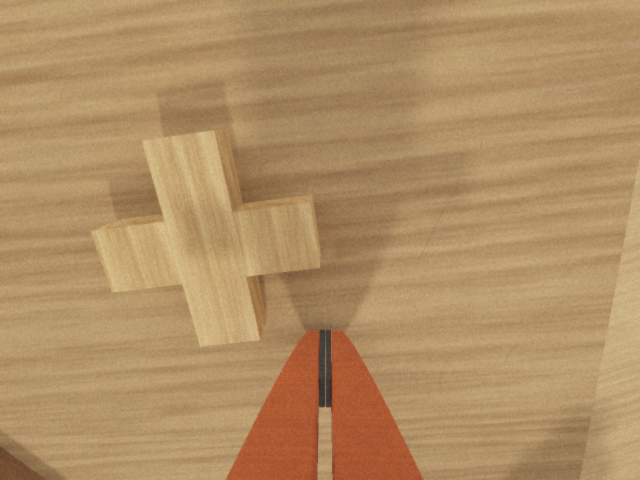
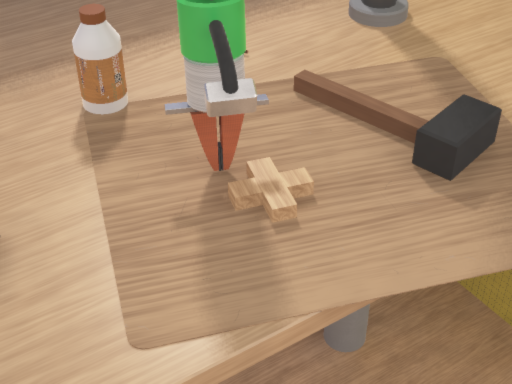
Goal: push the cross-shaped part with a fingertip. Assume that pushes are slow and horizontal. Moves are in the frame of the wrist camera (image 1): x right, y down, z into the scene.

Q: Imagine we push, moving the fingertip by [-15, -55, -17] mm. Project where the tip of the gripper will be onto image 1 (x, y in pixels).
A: [288, 224]

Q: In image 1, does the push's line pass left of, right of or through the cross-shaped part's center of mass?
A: Right of it

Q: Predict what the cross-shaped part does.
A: It slides, and turns counterclockwise by about 25° (seen from above).

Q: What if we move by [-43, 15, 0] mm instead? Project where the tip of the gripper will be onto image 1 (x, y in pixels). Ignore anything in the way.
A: [233, 375]
